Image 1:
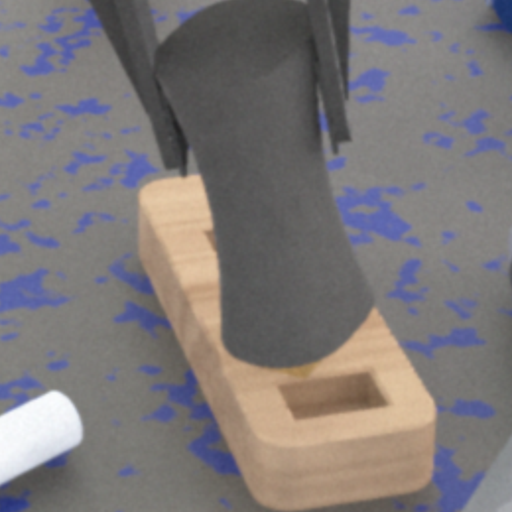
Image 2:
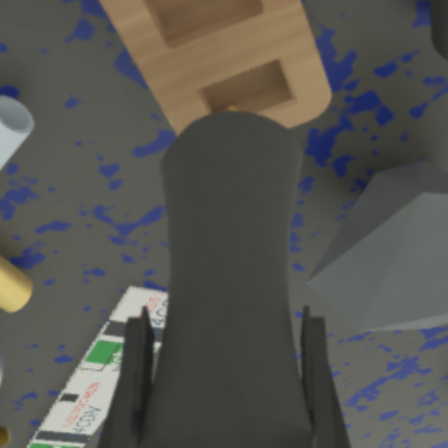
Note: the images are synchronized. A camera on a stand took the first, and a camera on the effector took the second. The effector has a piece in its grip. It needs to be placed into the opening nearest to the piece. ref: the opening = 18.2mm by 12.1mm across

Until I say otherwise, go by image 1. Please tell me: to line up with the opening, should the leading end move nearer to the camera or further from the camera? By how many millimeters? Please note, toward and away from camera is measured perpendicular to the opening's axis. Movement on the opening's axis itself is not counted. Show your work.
Image 1: leading end at (305, 349), opening at (332, 392)
Image 2: leading end at (231, 136), opening at (246, 96)
Let g be the gap along the axis, d the offset away from image 1's camera, and s the offset to the right in image 1
s ≈ -5.3 mm
In image 1 it looks 7.7 mm out along the axis: 0.82 g + 0.57 d = 7.7
In image 2 it looks 6.8 mm out along the axis: 0.66 g - 0.73 d + 0.18 s = 6.8
Solving: g = 10.3 mm, d = -1.3 mm
Final answer: further, 1.3 mm
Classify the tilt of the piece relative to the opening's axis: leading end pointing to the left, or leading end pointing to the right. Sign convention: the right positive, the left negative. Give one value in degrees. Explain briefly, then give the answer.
Leading end at (305, 349)
50 mm back along its center line: (253, 121)
If it were straight, that would be at (312, 108)
The difference has a component of 59.0 px to the left
At about 5.81 px/mm, that's 59.0 / 5.81 = 10.2 mm
Its back end leans asin(10.2 / 50) = 12° that way, so its leading end points to the right
Final answer: 12
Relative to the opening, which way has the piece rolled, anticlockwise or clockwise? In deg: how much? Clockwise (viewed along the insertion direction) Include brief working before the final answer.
Across its leading end, its midline runs from (284, 344) to (327, 354)
Matched to the opening, that would run from (297, 335) to (313, 363)
So it's rolled about 41° anticlockwise
Final answer: anticlockwise, 41°
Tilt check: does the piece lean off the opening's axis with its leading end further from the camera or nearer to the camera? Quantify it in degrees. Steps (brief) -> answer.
If it were straight, the piece would be seen about 56° from end-on
It's seen about 53° from end-on
Its back end leans 56 - 53 = 3° nearer to the camera, so its leading end points further from the camera
Final answer: further, 3°
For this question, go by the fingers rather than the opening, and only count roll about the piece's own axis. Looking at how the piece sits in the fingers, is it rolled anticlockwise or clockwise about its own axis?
clockwise
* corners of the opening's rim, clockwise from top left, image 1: (276, 381), (369, 368), (390, 403), (295, 418)
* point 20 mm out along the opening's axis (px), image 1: (336, 301)
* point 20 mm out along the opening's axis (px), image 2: (267, 160)
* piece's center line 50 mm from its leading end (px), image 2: (225, 356)
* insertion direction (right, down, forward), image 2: [-0.20, -0.80, 0.56]
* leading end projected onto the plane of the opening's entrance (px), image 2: (222, 104)
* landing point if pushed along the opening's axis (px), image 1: (303, 395)
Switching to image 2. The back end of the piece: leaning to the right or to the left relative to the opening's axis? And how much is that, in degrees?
left, 12°
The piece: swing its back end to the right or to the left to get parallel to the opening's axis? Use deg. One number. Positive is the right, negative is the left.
12
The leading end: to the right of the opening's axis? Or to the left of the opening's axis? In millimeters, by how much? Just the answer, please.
left, 5.5 mm
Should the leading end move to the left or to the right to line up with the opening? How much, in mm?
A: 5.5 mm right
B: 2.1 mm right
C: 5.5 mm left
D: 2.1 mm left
A
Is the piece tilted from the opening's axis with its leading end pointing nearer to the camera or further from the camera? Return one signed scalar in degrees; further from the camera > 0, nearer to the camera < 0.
-1
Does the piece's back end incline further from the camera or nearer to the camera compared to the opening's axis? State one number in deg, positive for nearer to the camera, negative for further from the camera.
-1
